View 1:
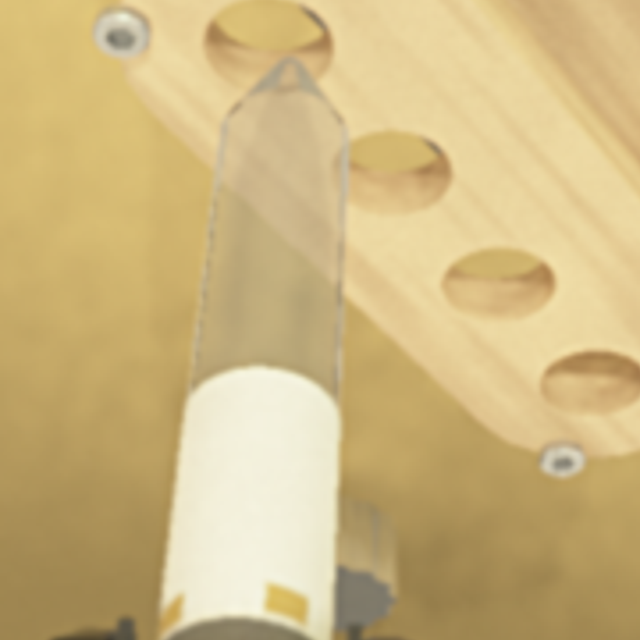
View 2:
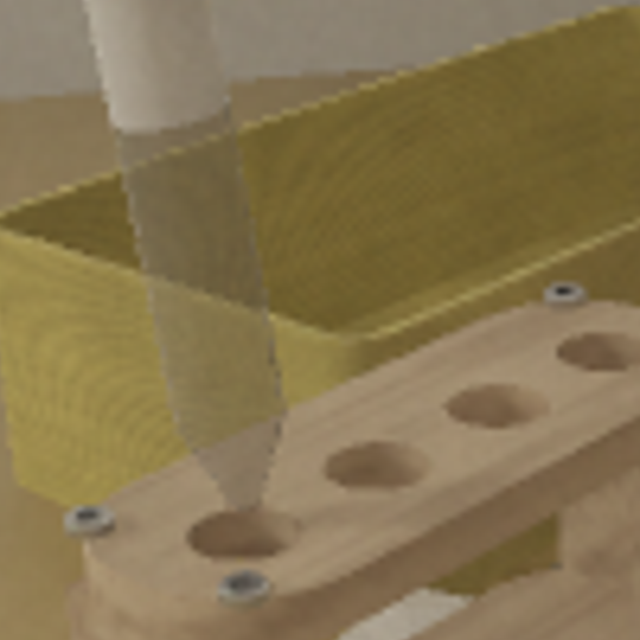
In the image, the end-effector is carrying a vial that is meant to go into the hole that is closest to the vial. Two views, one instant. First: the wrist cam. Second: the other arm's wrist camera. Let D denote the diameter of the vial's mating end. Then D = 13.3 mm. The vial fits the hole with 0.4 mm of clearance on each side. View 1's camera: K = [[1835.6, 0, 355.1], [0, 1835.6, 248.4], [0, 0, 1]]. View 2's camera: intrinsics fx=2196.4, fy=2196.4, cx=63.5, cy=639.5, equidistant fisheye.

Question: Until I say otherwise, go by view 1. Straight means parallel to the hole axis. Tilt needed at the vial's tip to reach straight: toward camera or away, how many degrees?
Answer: Toward, 5°

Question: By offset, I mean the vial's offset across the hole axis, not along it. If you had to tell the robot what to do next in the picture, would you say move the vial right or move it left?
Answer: I'd say move it left.
